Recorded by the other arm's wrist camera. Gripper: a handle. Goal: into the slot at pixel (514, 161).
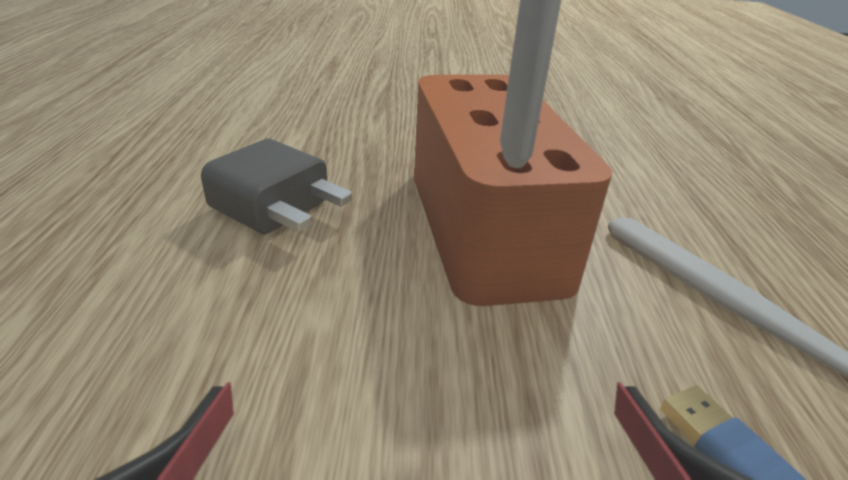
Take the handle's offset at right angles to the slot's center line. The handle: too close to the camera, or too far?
Too close
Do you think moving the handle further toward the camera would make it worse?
Yes
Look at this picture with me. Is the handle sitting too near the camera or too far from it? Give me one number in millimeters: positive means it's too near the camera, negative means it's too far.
+15.5 mm
